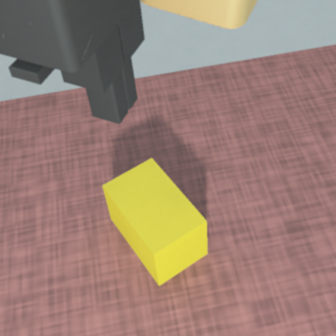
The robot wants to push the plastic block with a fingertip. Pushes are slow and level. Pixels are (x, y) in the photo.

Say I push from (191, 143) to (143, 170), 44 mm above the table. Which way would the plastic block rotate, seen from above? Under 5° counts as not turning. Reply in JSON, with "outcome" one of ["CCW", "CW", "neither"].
{"outcome": "CCW"}

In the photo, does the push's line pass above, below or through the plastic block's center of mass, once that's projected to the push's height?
Above it

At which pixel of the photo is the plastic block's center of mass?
(155, 219)

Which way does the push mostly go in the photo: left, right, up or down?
left
